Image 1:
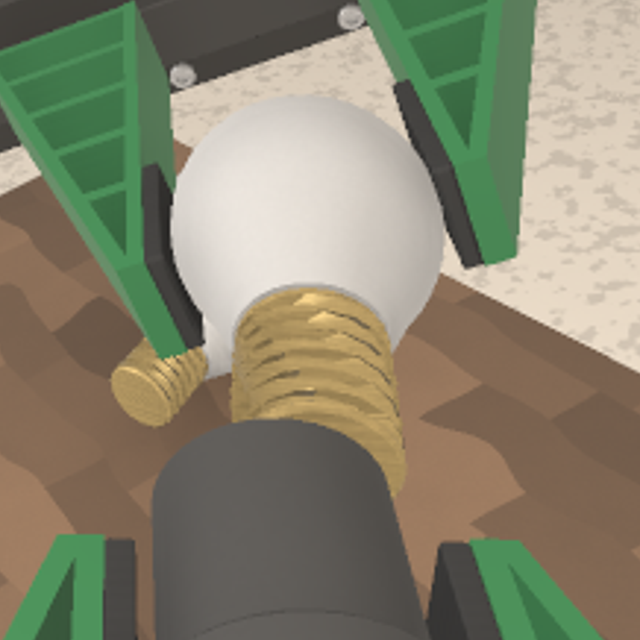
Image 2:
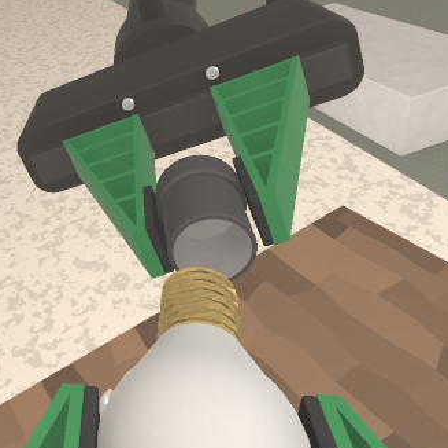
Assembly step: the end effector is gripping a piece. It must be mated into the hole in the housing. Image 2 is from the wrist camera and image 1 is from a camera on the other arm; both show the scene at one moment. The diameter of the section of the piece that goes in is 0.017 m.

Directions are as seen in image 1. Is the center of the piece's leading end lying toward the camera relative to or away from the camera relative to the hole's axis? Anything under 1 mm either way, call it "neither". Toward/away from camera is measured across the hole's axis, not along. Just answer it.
away
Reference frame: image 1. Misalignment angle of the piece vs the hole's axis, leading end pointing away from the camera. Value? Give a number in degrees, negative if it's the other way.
1
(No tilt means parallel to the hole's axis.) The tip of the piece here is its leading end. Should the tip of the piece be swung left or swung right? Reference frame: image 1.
It should be swung right.
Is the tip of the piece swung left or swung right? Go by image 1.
It's swung left.
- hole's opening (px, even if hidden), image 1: (269, 501)
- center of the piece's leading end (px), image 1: (317, 470)
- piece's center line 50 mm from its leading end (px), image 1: (300, 169)
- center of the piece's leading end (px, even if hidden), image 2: (198, 294)
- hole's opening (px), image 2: (212, 251)
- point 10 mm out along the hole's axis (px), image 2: (219, 280)
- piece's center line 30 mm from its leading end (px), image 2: (200, 416)
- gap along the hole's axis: 7.4 mm
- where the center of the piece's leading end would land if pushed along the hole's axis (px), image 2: (194, 272)
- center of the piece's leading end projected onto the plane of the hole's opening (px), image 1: (331, 538)
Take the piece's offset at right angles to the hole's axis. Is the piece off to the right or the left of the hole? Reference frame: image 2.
It's off to the left.
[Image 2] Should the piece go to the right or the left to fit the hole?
It should go to the right.
